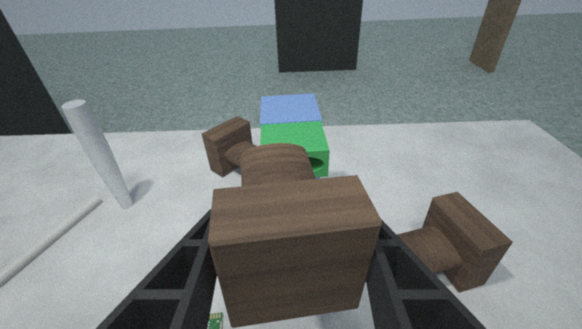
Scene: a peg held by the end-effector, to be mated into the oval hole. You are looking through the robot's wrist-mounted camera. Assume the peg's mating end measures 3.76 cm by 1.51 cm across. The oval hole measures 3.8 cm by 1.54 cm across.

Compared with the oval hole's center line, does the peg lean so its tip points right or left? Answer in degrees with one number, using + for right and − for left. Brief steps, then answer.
Tip at x=273, y=153
50 mm back along its center line: x=285, y=217
If it were straight, that would be at x=275, y=218
The difference has a component of 10.5 px right
At about 2.3 px/mm, that's 10.5 / 2.3 = 4.6 mm
Its rear end leans asin(4.6 / 50) = 5° that way, so its tip points left
Answer: -5

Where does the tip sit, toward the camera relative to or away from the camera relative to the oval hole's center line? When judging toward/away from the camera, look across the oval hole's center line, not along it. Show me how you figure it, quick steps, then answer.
Tip at x=273, y=153, oval hole at x=295, y=166
Gap along the axis ≈ 11.8 mm
Pushed straight in, it lands at x=273, y=142
Its miss has a component of 25.4 px toward the camera
Scale that way ≈ 1.31 px/mm
Offset = 25.4 / 1.31 = 19.4 mm
Answer: toward

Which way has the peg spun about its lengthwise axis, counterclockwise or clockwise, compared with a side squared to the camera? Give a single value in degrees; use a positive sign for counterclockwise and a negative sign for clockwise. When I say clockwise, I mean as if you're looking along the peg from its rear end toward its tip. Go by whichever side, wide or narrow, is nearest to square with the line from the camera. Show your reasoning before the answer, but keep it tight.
Across its tip, its midline runs from x=243, y=155 to x=303, y=150
Square to the camera, that would run from x=244, y=158 to x=302, y=147
So it's rolled about 7° clockwise
Answer: -7

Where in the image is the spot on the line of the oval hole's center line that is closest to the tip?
x=296, y=177
